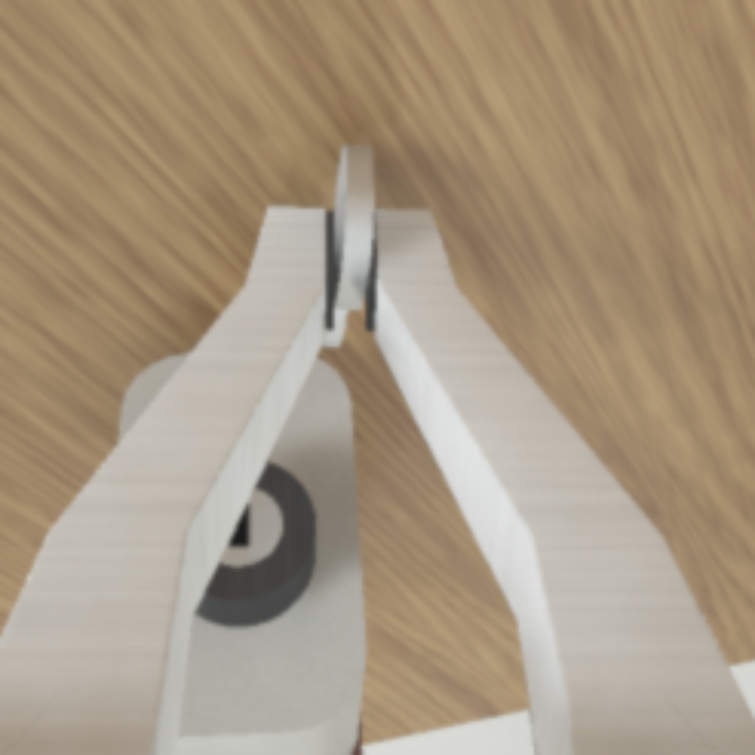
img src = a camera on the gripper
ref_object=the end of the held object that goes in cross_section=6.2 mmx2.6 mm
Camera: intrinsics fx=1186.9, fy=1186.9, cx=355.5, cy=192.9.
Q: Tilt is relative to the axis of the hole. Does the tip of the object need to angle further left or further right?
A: Further right

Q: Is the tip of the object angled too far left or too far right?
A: Too far left

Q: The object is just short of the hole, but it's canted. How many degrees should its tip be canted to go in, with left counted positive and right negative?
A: -4°

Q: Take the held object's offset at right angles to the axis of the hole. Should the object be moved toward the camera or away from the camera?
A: toward the camera

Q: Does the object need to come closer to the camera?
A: Yes.

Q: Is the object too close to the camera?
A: No.

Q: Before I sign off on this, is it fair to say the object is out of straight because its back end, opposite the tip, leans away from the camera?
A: No

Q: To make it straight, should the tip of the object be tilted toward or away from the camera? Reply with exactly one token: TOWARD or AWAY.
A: TOWARD

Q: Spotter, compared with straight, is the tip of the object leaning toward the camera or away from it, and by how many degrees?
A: Away from the camera, 4°

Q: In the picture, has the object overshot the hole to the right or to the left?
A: It has overshot to the right.
